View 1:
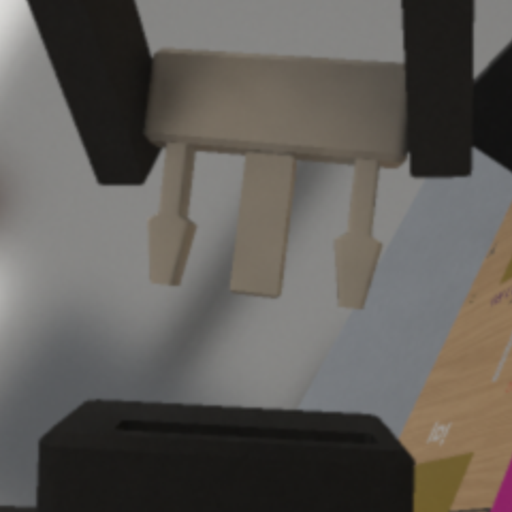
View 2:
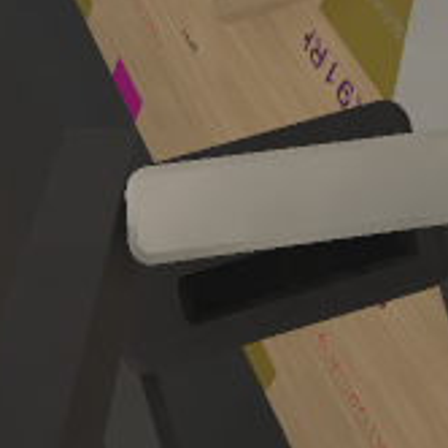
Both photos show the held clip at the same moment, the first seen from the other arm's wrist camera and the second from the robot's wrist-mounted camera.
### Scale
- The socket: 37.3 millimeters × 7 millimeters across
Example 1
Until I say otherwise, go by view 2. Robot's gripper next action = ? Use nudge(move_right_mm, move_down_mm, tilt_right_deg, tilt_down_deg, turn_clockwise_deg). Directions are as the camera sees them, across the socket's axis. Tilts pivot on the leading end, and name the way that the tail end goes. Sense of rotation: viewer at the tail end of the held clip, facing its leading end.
nudge(1.4, 8.0, -4, 1, -8)

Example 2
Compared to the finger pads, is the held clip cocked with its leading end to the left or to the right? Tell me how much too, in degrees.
left, 6°

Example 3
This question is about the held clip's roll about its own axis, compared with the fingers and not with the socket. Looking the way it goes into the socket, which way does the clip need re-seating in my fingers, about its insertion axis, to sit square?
Clockwise

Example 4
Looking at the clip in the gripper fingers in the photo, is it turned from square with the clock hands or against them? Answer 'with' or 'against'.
against

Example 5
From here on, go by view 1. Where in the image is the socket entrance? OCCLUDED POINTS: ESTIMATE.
[245, 431]

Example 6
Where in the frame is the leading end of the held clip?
[255, 295]

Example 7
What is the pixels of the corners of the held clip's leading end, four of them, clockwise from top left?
[148, 282], [159, 282], [362, 308], [362, 309]

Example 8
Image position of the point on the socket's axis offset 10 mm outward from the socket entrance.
[248, 362]

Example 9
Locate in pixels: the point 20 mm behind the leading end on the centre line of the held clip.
[270, 168]

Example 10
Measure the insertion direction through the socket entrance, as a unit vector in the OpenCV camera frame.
[-0.04, 1.00, -0.01]

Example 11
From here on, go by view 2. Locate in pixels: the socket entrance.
[299, 267]

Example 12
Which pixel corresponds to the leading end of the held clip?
[291, 207]

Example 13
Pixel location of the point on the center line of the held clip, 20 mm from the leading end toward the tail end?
[306, 199]

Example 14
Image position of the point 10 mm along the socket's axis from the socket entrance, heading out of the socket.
[300, 269]

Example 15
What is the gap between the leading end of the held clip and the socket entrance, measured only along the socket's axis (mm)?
19.4 mm

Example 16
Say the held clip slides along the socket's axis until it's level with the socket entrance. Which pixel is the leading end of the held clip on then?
[289, 210]

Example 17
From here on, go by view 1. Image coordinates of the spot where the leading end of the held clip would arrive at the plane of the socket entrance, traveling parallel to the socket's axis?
[250, 420]
